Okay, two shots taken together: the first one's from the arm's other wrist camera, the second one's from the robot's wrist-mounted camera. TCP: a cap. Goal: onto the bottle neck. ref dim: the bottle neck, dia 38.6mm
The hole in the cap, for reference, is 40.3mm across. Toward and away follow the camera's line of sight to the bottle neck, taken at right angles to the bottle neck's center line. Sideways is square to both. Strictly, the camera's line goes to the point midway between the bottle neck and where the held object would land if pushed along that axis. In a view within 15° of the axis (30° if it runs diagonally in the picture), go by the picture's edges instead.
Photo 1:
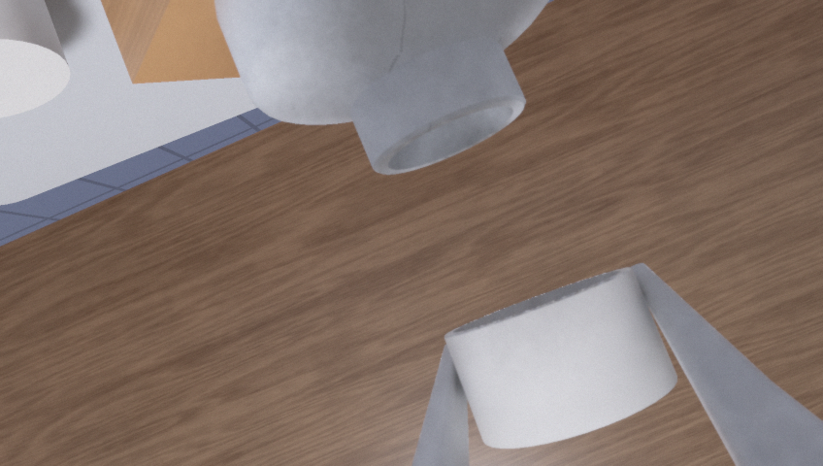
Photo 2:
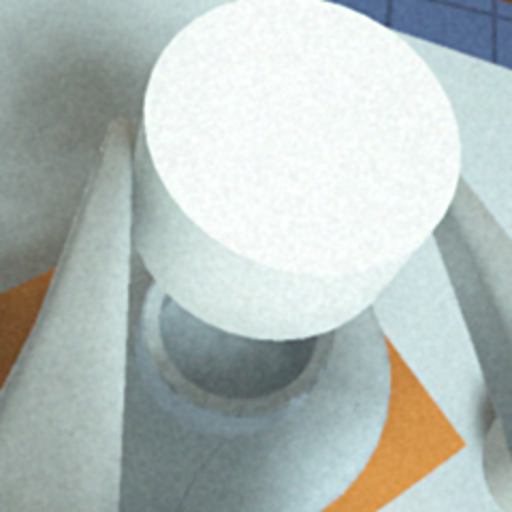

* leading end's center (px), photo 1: x=534, y=301
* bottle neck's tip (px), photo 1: x=450, y=140
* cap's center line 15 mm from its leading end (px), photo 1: x=559, y=364
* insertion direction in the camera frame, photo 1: [-0.39, -0.92, 0.10]
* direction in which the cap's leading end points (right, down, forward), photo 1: [-0.35, -0.93, 0.12]
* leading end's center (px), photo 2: x=268, y=206
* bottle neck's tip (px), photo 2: x=239, y=323
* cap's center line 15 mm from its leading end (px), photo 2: x=291, y=159
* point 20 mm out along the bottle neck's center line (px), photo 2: x=258, y=281
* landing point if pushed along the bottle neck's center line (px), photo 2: x=227, y=309
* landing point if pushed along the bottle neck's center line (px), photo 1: x=462, y=137
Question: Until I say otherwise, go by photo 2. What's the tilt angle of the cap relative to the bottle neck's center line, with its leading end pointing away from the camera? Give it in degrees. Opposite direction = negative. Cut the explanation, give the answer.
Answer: 1
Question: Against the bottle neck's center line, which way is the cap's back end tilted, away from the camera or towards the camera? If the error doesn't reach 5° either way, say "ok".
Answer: ok
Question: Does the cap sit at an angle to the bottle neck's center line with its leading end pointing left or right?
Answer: left
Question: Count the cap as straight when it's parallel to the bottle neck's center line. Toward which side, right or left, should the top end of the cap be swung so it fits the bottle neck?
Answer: left
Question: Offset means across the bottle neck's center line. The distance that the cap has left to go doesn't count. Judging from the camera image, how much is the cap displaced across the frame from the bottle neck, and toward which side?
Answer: 3 mm toward the left
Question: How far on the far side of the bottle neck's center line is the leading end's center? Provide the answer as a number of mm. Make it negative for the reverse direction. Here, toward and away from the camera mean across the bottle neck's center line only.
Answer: 2
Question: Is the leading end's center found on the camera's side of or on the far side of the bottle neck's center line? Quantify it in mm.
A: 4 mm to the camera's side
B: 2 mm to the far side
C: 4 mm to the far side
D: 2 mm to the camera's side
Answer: B
